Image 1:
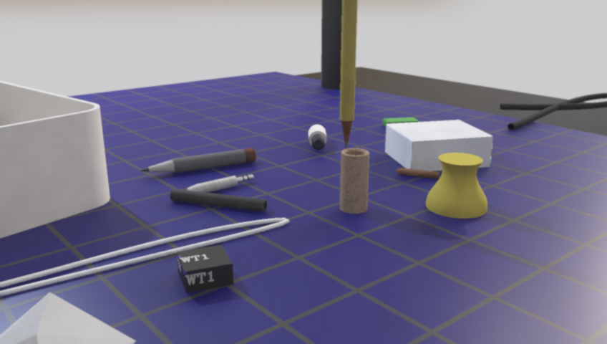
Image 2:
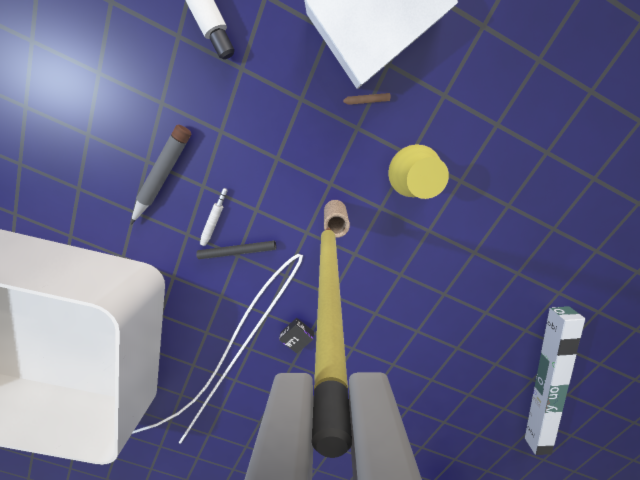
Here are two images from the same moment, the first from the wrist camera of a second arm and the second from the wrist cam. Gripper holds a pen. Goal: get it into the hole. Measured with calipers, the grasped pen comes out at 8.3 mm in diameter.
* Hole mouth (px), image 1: (355, 151)
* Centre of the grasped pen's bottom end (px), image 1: (346, 148)
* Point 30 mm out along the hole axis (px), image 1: (356, 101)
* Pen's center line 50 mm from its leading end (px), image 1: (348, 62)
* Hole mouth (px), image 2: (336, 225)
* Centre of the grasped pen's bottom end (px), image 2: (328, 226)
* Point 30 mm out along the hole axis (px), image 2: (338, 243)
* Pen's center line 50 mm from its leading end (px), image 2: (328, 260)
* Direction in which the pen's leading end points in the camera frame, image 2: [0.02, -0.36, 0.93]
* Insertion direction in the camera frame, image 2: [0.02, -0.36, 0.93]
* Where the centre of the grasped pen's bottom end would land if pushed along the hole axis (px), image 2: (328, 226)
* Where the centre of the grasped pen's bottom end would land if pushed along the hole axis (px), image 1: (346, 151)
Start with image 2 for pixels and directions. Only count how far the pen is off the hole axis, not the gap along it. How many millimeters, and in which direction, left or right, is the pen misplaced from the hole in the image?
5.5 mm, left
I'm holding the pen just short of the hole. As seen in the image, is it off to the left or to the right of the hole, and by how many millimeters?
To the left, 5.5 mm
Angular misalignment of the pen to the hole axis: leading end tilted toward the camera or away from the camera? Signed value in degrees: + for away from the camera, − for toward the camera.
0
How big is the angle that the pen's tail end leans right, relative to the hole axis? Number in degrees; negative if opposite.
0
